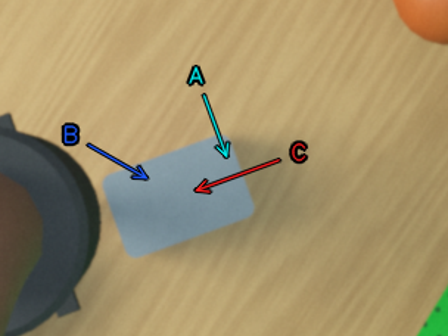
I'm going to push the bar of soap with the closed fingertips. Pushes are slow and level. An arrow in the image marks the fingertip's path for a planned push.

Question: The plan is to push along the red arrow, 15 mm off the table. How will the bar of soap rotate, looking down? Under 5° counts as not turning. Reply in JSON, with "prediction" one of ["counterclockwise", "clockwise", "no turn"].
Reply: {"prediction": "no turn"}
